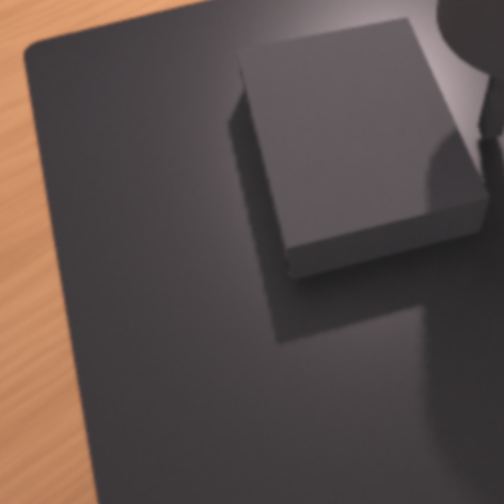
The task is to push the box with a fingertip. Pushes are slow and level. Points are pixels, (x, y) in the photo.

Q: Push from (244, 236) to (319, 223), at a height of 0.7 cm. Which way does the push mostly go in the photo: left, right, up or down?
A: right

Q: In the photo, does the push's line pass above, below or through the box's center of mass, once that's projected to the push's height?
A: Below it

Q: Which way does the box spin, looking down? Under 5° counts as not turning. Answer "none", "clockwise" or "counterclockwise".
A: counterclockwise
